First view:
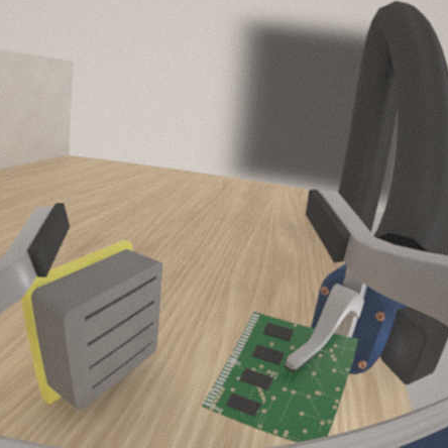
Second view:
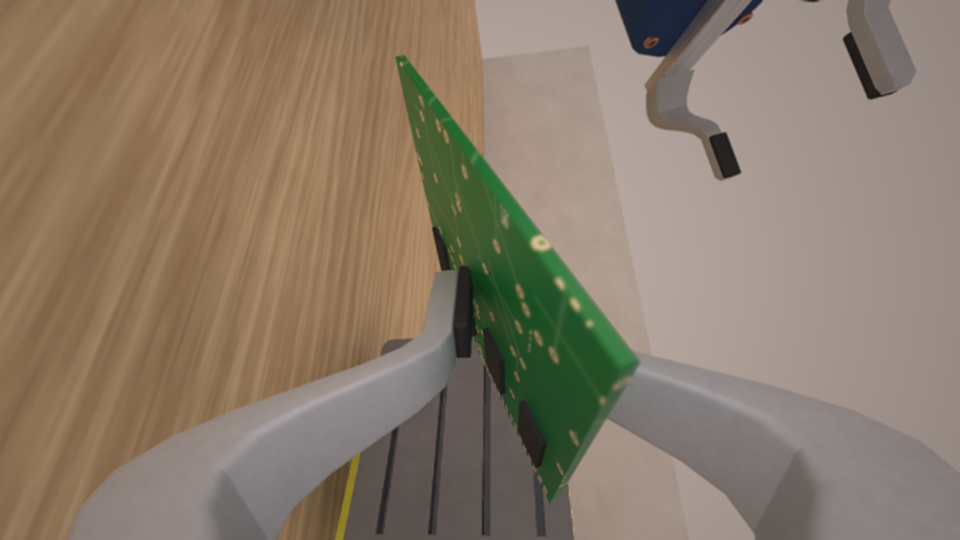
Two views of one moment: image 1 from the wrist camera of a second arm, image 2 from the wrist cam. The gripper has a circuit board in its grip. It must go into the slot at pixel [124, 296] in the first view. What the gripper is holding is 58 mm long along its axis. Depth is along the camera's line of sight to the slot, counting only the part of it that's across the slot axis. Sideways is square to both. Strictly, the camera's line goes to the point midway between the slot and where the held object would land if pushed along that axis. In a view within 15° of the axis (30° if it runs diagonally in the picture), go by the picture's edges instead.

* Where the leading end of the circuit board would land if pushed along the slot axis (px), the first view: (127, 308)
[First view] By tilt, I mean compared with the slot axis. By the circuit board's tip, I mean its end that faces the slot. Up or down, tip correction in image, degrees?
Up 3°
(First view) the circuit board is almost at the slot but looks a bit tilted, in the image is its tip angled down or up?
its tip is angled down.
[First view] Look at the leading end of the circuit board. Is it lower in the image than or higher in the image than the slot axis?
Lower
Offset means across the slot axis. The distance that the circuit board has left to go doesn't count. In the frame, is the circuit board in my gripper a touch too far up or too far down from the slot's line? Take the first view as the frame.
down
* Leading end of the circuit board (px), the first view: (230, 356)
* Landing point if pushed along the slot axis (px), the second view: (508, 445)
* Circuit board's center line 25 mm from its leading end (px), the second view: (483, 307)
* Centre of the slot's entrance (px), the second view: (534, 437)
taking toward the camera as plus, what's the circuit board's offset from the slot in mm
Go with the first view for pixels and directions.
-8.5 mm
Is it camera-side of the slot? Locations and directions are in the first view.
No.
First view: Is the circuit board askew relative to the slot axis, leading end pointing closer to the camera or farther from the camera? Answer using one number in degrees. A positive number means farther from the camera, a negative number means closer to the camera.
2
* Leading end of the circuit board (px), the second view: (489, 367)
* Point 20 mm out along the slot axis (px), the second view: (533, 419)
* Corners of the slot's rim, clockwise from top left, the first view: (85, 317), (156, 275), (156, 279), (85, 321)
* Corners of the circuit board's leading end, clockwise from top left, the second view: (444, 281), (450, 279), (554, 495), (547, 498)
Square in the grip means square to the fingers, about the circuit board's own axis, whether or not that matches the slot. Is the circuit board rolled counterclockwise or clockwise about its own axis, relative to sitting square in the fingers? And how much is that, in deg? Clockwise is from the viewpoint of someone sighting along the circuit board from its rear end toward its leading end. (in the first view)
22° counterclockwise
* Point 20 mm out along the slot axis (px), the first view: (153, 310)
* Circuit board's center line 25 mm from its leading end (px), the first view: (277, 372)
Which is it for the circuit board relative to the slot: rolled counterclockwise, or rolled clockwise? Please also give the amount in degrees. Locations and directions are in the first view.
24° counterclockwise
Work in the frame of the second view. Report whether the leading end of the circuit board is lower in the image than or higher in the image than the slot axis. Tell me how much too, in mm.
2.5 mm lower
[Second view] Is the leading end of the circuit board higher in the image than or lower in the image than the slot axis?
Lower
